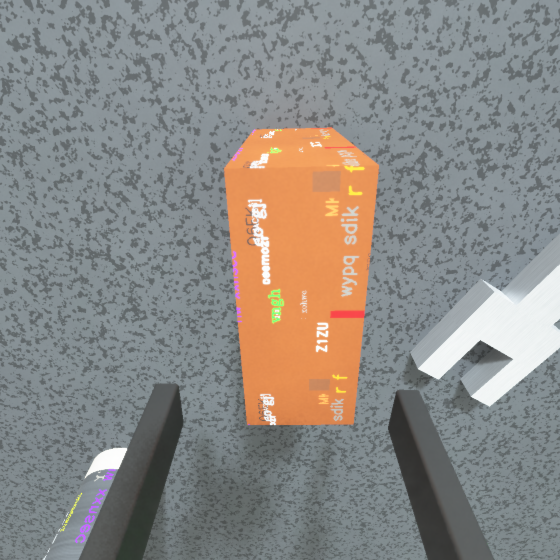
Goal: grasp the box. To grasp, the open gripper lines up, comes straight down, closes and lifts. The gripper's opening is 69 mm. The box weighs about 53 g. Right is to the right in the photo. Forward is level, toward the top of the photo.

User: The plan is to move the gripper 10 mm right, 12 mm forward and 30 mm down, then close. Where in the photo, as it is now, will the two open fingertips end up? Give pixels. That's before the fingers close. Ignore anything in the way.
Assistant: (223, 322) and (402, 327)

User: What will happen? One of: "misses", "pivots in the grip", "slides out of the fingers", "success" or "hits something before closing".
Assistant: success

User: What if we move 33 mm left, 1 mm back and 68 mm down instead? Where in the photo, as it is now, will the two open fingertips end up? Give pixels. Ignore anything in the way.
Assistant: (149, 301) and (289, 305)

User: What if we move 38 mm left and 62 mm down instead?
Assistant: (134, 304) and (278, 308)

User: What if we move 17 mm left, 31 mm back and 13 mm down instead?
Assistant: (156, 436) and (329, 441)

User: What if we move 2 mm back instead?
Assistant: (182, 407) and (390, 413)
